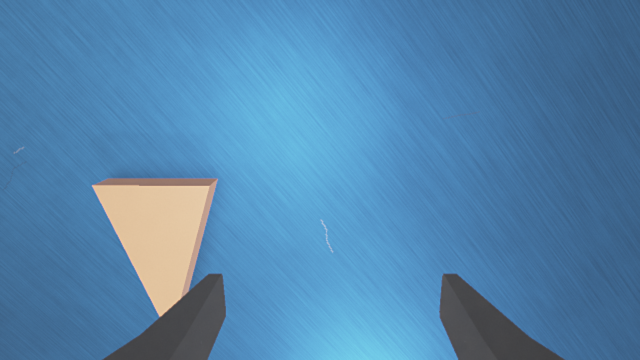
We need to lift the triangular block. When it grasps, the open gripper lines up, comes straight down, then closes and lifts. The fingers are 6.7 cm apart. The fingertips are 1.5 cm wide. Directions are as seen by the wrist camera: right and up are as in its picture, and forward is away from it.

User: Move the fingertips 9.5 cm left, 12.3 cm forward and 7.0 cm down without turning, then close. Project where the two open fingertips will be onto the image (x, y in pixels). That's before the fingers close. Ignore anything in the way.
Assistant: (127, 343) and (229, 344)

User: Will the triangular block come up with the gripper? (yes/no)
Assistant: no

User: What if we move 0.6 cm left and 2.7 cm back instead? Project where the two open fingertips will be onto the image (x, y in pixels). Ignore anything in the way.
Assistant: (171, 328) and (454, 330)

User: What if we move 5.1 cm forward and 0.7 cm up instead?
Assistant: (253, 242) and (403, 242)

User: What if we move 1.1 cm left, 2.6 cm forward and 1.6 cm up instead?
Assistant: (212, 232) and (387, 231)

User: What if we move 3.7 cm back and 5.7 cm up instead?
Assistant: (179, 79) and (499, 74)

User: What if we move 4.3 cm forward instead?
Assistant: (250, 262) and (407, 262)

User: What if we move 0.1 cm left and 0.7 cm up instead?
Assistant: (219, 272) and (435, 272)

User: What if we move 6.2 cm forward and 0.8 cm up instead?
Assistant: (257, 236) and (398, 236)

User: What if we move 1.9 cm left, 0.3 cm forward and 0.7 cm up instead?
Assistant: (167, 269) and (376, 269)
